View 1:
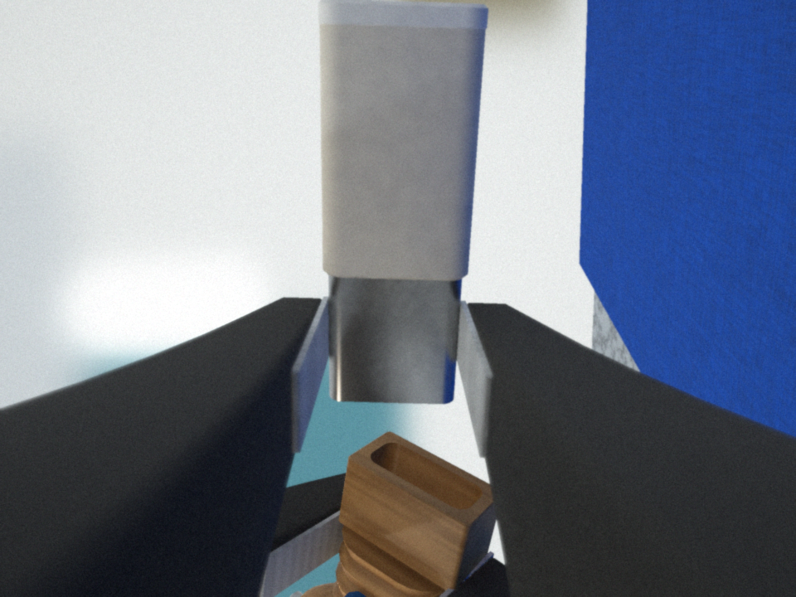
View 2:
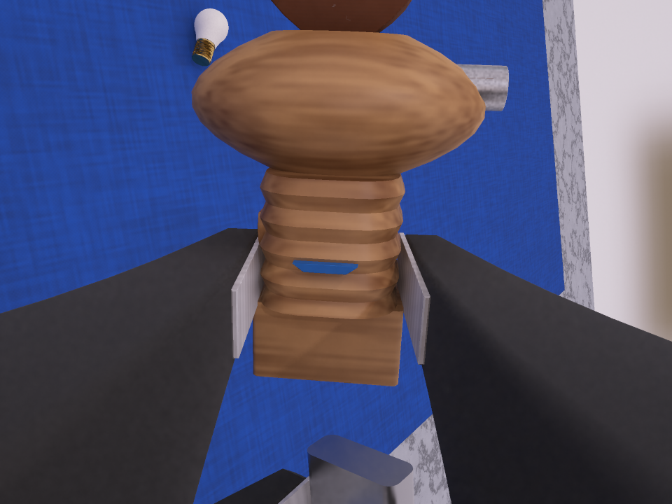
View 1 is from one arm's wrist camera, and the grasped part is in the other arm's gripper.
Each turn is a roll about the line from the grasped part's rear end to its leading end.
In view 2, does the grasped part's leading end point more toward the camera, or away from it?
Away
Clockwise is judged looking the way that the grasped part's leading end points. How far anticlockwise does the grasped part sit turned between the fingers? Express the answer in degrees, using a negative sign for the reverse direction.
-5
